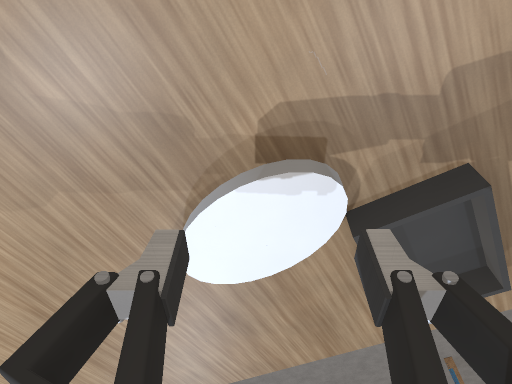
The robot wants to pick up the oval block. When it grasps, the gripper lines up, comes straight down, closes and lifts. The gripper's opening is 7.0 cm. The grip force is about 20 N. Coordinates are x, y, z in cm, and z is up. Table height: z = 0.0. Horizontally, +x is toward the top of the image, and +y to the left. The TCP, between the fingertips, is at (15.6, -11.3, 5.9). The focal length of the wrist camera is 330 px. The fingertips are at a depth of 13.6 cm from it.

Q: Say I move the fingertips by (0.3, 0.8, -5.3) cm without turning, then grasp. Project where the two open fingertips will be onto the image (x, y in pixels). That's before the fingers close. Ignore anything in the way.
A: (188, 169) and (318, 169)

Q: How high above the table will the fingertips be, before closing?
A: 0.6 cm

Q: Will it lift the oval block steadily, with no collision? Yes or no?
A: No
